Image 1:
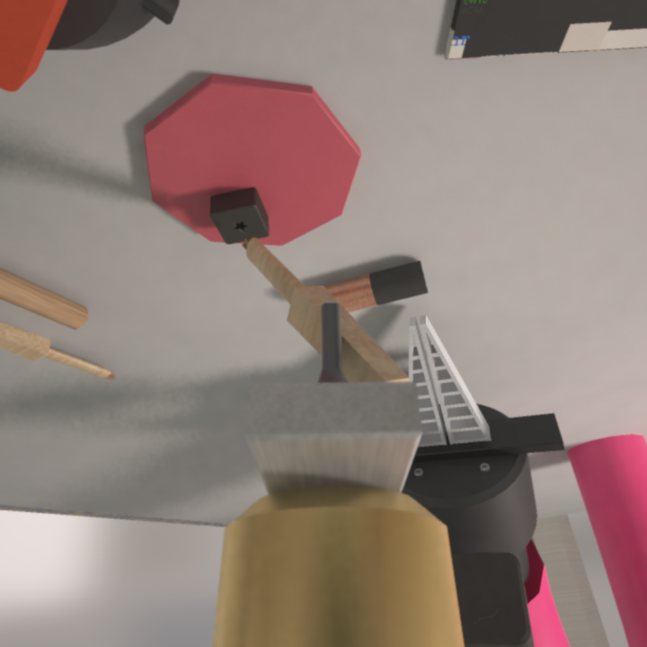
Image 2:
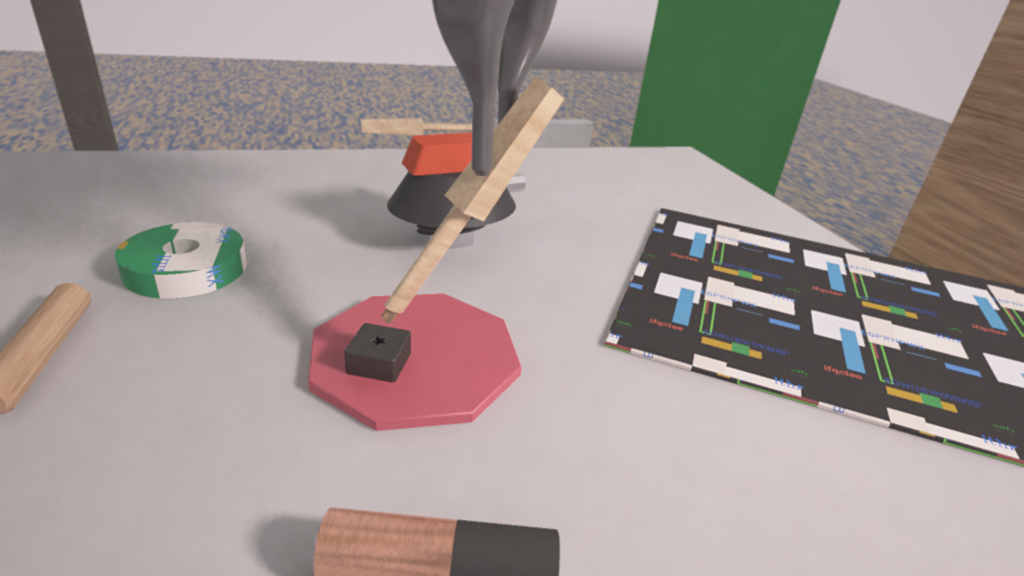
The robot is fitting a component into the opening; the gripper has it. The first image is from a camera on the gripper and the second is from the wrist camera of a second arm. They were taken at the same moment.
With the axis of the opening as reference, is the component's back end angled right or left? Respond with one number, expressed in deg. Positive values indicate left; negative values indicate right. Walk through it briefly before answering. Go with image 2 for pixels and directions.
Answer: Tip at x=385, y=319
50 mm back along its center line: x=483, y=181
If it were straight, that would be at x=382, y=156
The difference has a component of 103.2 px right
At about 3.8 px/mm, that's 103.2 / 3.8 = 27.2 mm
Its back end leans asin(27.2 / 50) = 33° that way, so its tip points left
Final answer: -33
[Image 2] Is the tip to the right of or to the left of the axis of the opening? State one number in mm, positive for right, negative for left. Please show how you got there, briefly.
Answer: Tip at x=385, y=319, opening at x=378, y=340
Gap along the axis ≈ 7.9 mm
Pushed straight in, it lands at x=386, y=341
Its miss has a component of 7.7 px right
Scale that way ≈ 3.38 px/mm
Offset = 7.7 / 3.38 = 2.3 mm
Final answer: 2.3
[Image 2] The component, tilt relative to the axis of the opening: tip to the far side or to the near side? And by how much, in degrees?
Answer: near side, 6°
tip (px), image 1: x=247, y=243
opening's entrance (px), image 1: x=240, y=226
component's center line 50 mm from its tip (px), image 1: x=321, y=320
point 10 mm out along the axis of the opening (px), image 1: x=240, y=250
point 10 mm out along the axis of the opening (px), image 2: x=377, y=313
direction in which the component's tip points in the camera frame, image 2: [-0.59, 0.77, 0.23]
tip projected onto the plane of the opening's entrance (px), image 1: x=247, y=224
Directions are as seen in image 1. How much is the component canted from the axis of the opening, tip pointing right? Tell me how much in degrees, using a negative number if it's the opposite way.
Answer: -21
